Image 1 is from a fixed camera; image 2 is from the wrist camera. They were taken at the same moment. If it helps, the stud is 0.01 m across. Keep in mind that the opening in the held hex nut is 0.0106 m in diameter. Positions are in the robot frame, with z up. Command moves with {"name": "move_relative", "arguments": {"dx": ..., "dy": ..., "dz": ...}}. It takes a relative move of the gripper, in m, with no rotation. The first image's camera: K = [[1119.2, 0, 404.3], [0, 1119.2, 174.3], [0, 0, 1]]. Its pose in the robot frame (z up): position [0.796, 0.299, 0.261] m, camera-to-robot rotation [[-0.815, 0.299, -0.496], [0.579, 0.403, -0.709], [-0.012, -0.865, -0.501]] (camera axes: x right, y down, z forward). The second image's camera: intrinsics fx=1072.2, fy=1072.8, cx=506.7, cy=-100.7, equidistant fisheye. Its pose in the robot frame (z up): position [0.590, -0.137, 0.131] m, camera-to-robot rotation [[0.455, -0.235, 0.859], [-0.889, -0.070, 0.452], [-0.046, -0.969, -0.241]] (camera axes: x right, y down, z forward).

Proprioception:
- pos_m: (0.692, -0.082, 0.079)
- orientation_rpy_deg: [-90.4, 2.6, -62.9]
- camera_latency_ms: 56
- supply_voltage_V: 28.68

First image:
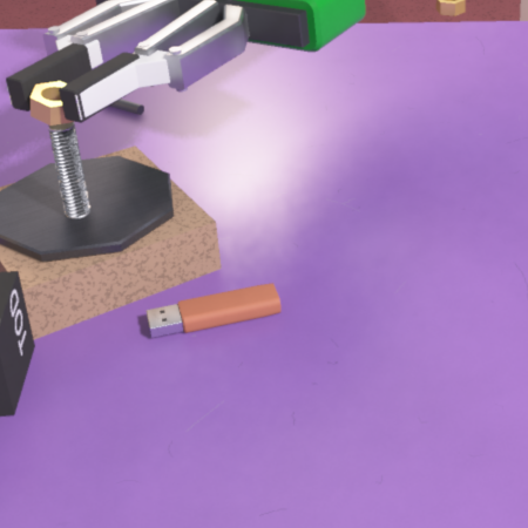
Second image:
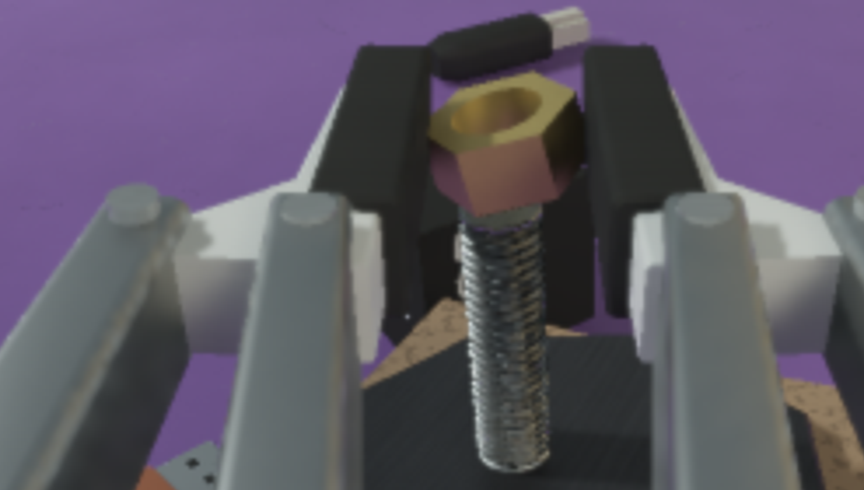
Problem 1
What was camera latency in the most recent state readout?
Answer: 56 ms
